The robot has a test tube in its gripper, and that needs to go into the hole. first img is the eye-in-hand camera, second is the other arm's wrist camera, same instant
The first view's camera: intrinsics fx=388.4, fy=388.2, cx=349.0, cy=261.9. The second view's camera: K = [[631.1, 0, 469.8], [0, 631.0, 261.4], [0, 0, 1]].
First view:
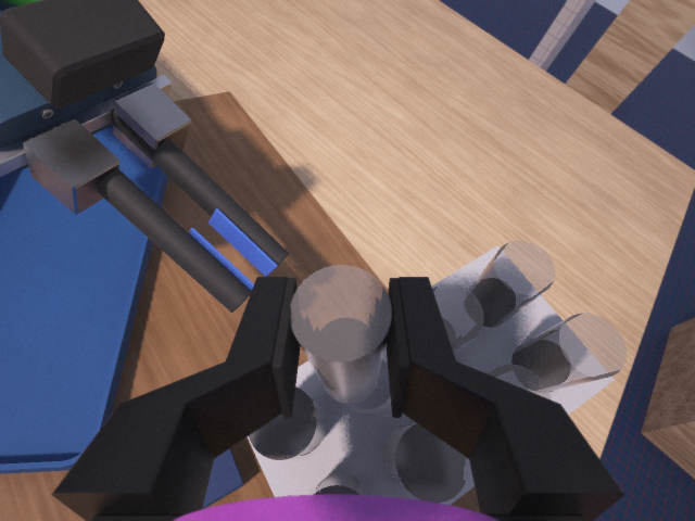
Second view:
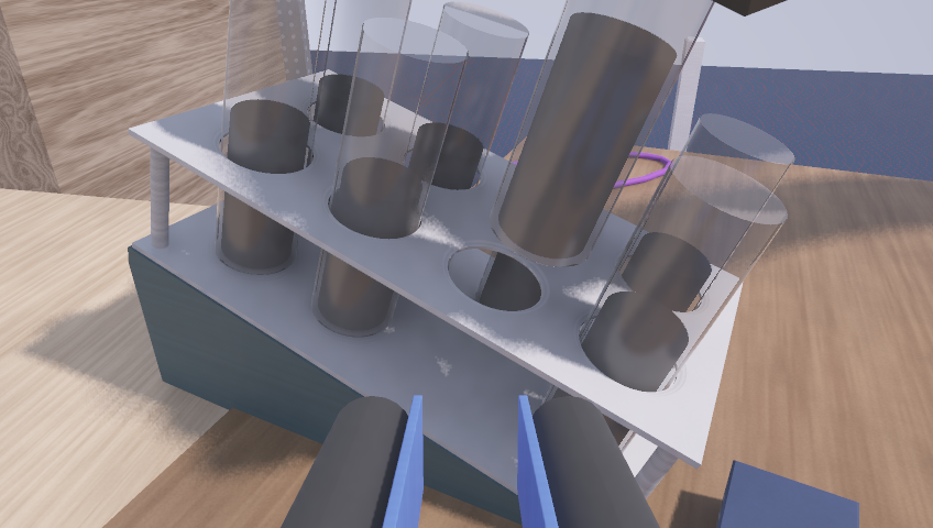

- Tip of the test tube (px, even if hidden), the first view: [349, 374]
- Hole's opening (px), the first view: [367, 381]
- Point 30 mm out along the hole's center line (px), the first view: [369, 371]
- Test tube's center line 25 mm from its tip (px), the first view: [348, 363]
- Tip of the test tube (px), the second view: [539, 234]
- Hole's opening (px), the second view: [496, 274]
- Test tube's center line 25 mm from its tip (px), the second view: [577, 144]
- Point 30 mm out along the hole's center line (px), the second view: [534, 179]
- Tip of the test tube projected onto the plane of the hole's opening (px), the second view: [513, 296]
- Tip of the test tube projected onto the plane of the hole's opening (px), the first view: [350, 380]

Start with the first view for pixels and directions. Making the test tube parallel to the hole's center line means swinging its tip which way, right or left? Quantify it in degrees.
1 deg left

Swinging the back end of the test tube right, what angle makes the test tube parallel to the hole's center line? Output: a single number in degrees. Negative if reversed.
+1

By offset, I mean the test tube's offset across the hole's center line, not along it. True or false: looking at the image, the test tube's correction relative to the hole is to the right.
True

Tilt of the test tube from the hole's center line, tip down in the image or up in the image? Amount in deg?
2 deg down
